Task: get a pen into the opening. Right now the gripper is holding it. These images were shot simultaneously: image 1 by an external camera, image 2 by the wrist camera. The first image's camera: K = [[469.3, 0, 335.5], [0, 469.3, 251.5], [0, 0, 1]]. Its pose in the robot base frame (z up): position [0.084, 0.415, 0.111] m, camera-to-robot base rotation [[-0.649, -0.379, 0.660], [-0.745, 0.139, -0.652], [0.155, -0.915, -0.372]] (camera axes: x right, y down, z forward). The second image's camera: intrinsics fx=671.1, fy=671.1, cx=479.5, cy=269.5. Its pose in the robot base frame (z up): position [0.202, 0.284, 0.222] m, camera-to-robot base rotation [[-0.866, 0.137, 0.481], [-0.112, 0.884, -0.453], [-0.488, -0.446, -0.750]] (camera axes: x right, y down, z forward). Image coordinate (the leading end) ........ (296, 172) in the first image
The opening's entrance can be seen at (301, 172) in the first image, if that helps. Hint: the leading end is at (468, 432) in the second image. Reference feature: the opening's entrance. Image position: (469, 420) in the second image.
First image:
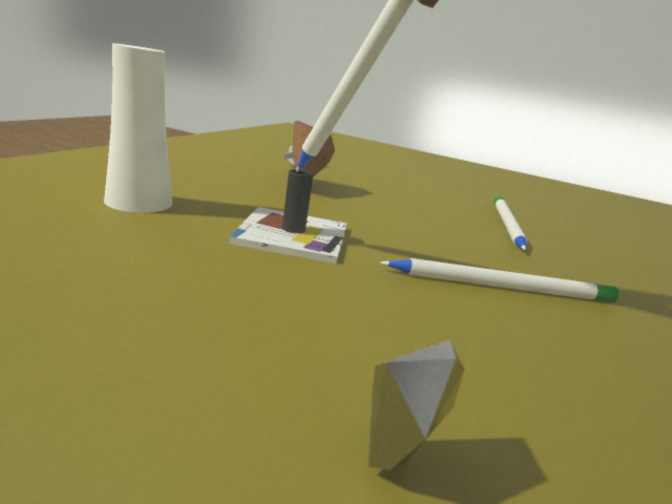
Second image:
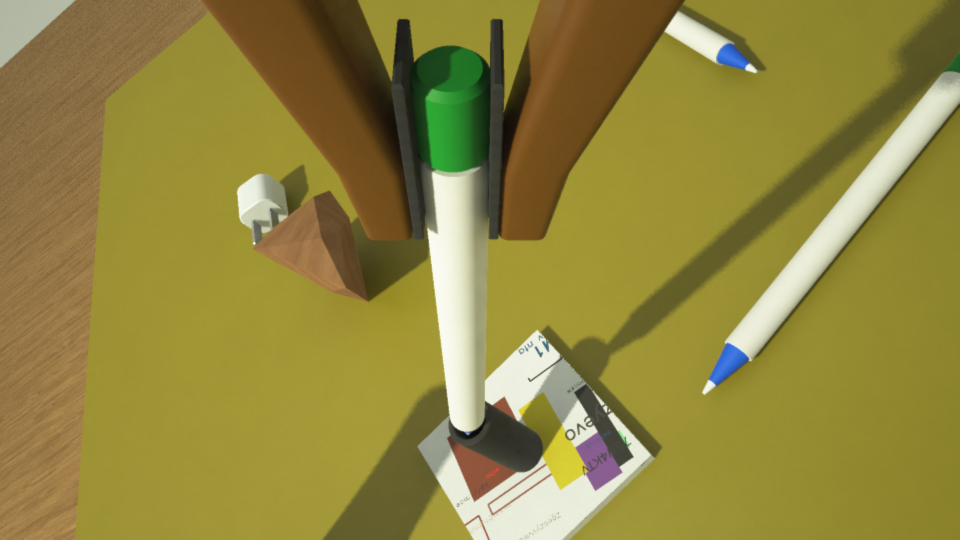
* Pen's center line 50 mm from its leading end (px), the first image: (335, 107)
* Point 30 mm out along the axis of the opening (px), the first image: (307, 124)
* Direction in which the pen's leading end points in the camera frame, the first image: [-0.49, 0.62, 0.61]
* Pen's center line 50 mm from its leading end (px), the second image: (465, 372)
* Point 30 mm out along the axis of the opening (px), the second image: (416, 391)
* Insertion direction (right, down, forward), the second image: [0.49, 0.45, 0.75]
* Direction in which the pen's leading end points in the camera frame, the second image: [0.00, 0.51, 0.86]
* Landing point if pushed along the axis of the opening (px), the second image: (468, 433)
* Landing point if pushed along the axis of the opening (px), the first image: (296, 172)
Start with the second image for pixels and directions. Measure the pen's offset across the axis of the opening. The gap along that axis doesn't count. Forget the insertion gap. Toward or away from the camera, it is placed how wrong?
Too much toward the camera
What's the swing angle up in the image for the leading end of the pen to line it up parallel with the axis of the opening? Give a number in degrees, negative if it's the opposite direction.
15
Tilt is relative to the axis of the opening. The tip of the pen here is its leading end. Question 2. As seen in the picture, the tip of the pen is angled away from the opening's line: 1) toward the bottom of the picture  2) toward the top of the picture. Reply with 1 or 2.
1
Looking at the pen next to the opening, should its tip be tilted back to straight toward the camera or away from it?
Its tip should be tilted back toward the camera.
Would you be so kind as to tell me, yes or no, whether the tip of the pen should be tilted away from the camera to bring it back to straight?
No
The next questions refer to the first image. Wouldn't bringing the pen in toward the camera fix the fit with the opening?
No
